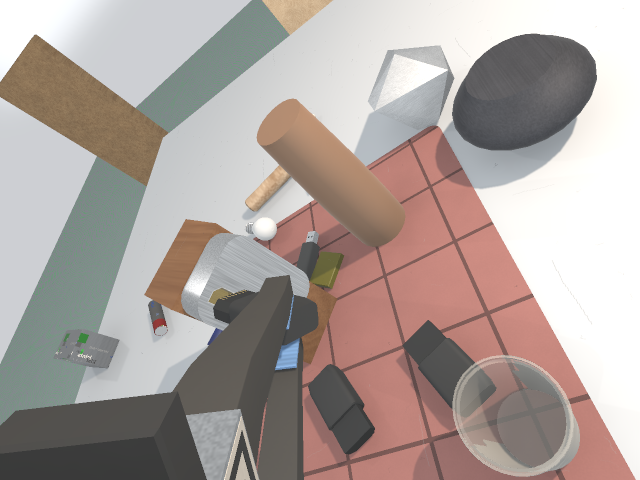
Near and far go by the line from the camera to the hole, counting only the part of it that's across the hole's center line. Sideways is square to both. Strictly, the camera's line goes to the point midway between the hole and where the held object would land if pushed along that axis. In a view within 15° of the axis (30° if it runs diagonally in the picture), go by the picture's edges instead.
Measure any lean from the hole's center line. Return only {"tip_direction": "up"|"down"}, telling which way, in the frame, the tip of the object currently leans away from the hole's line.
{"tip_direction": "down"}

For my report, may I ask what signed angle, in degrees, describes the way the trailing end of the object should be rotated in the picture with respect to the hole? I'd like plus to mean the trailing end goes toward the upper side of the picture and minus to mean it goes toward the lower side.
-3°

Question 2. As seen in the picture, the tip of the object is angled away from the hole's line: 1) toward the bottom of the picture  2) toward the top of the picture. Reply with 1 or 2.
1

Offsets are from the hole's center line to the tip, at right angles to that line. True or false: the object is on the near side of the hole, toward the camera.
True

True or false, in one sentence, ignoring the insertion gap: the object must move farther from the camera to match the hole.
True, it must move farther from the camera.

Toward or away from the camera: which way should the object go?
Away from the camera

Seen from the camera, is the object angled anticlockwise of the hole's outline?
Yes

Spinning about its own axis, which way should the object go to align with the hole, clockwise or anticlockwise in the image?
It should go clockwise.

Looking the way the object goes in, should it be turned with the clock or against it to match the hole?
With it
